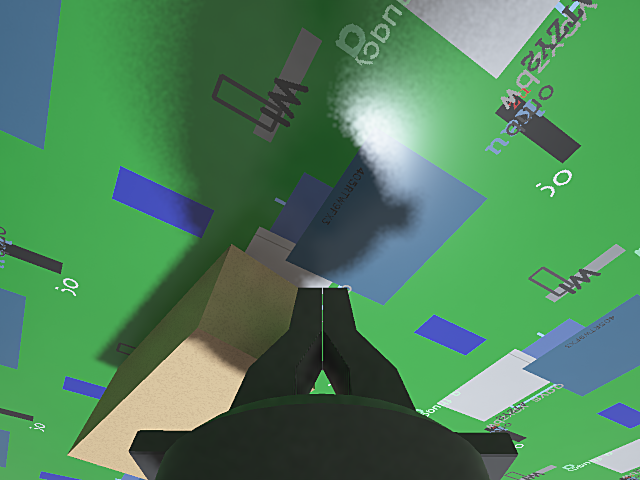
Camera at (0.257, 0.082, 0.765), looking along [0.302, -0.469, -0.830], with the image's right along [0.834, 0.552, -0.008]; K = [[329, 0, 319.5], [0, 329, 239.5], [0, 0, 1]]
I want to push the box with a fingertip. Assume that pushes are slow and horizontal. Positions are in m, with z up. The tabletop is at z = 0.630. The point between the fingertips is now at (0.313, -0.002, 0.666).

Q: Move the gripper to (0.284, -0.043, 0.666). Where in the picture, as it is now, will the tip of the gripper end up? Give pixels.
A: (219, 336)

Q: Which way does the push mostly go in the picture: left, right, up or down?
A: left

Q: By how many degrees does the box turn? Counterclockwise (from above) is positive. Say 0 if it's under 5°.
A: 13
